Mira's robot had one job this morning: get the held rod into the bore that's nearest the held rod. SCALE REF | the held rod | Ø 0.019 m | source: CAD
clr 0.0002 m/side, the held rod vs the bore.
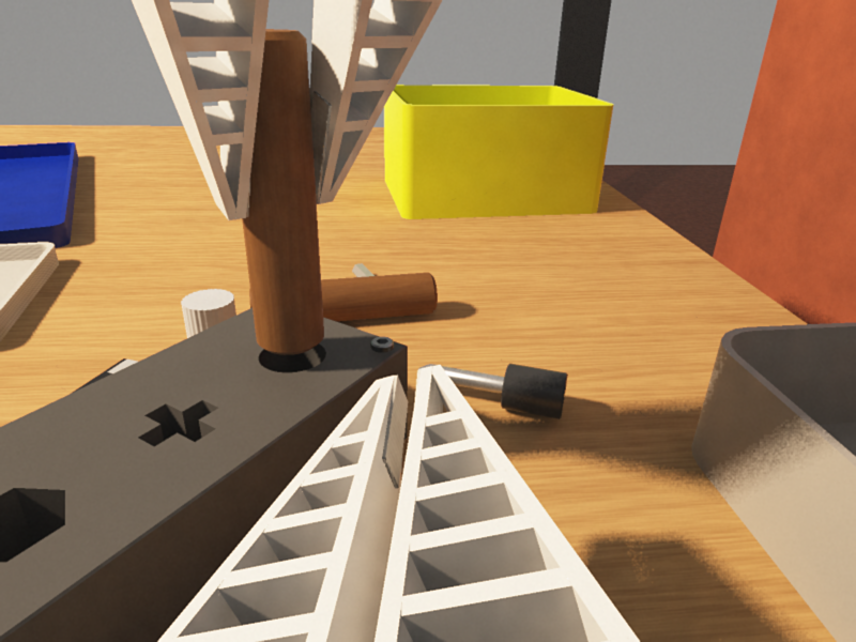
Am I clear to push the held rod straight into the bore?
Yes. It's lined up and straight, so slide it straight in.
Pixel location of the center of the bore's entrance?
[292, 355]
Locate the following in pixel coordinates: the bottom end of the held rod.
[291, 341]
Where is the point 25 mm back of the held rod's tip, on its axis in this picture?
[283, 259]
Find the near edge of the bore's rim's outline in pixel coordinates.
[294, 372]
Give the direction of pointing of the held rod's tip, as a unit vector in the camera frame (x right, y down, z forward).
[-0.02, 0.89, 0.45]
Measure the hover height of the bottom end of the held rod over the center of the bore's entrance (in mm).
4.7
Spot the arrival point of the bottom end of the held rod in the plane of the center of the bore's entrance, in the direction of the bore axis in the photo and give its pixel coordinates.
[292, 355]
